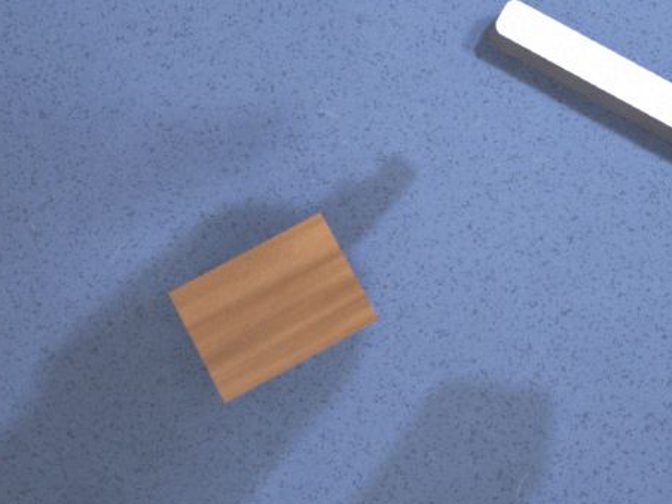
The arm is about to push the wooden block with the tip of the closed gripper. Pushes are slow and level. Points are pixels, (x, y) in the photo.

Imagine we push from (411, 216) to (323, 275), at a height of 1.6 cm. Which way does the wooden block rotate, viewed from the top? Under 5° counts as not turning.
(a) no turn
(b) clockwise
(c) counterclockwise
a
